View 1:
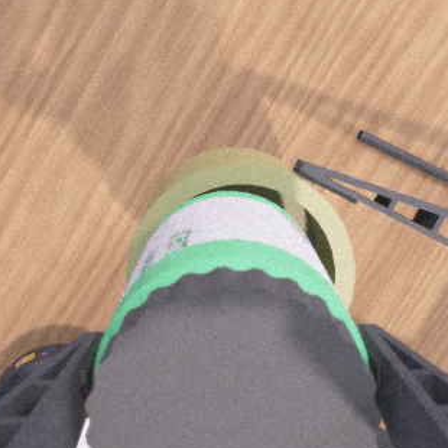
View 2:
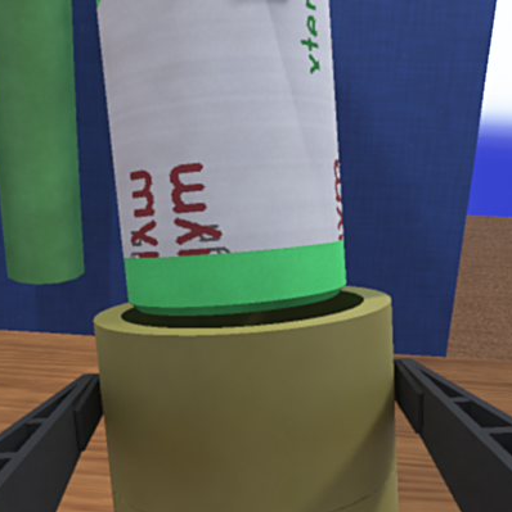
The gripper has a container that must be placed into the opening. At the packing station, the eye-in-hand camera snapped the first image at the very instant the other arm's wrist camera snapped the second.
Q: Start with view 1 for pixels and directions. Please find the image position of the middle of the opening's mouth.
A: (240,278)
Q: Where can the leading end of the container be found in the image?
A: (228,276)
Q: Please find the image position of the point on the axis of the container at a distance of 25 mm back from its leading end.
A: (229,303)
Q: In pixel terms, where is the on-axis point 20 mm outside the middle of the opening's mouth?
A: (245,299)
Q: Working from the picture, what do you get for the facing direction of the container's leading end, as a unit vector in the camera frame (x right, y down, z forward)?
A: [0.00, -0.23, 0.97]
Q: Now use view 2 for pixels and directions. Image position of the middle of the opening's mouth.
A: (242,304)
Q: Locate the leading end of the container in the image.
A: (238,299)
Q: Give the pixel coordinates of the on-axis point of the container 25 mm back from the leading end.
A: (229,188)
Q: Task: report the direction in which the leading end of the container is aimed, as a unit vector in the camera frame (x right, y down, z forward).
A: [0.08, 0.99, 0.13]
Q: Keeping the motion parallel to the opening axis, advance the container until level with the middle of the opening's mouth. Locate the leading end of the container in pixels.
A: (238,302)
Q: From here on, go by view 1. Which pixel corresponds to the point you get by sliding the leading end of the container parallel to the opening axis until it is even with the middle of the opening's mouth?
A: (228,275)
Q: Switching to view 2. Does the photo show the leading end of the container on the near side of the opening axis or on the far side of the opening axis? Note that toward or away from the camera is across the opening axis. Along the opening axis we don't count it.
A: Far side
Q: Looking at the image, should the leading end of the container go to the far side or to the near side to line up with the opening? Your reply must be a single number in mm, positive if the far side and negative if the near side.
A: -3.5
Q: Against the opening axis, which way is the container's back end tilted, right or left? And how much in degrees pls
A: 1 degree left
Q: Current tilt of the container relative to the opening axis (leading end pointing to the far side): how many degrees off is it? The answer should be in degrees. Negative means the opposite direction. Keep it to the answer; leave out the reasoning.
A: -1
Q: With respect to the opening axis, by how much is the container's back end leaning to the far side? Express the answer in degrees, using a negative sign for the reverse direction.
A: +1
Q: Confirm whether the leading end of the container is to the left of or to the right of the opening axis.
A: Left
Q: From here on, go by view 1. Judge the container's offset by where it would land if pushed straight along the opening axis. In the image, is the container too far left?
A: Yes
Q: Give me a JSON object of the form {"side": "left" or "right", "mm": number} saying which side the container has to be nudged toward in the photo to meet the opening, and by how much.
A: {"side": "right", "mm": 3.4}
